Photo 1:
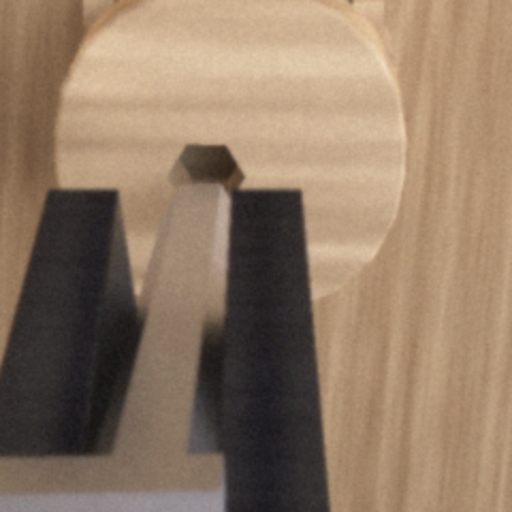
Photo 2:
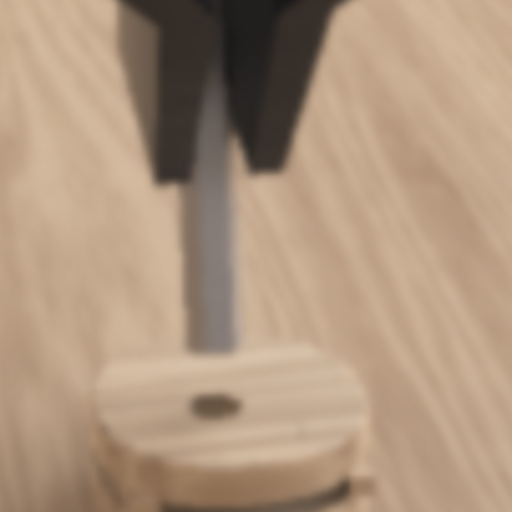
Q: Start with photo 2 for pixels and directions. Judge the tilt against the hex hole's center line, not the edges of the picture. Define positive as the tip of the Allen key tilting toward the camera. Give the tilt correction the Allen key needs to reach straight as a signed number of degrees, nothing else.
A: -15

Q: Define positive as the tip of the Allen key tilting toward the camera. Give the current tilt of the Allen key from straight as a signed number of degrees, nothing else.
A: 15

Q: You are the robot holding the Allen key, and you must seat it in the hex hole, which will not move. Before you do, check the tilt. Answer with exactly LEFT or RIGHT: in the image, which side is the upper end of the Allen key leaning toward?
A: LEFT
